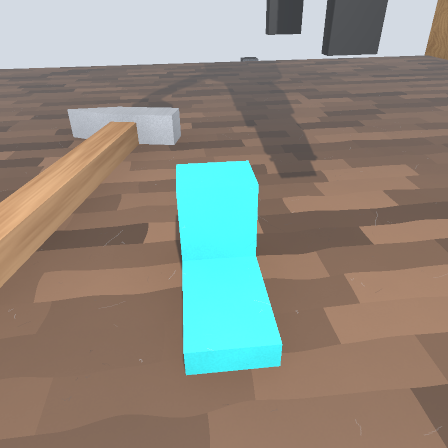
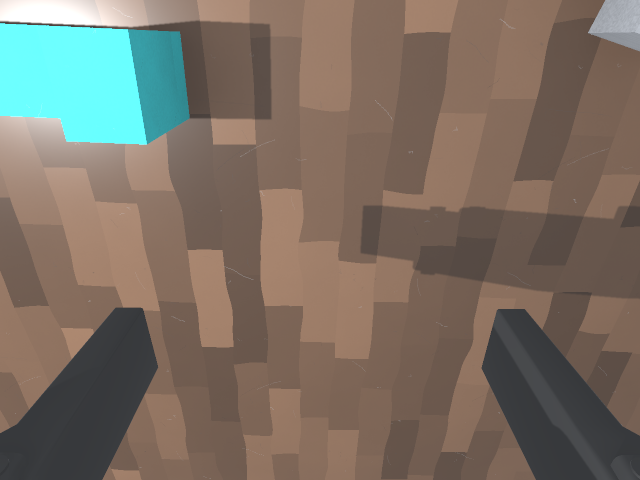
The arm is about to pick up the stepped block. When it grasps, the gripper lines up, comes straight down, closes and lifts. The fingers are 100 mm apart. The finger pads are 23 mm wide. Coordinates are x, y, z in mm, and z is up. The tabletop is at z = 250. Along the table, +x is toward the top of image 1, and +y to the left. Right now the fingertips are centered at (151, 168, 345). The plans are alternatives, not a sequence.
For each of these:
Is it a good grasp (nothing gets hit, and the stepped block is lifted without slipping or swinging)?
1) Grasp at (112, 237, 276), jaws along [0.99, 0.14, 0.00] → No
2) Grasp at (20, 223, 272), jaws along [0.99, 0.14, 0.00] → No
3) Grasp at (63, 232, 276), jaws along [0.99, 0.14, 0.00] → Yes
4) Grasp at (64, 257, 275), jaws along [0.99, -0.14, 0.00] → No
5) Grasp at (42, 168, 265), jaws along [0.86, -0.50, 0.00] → No
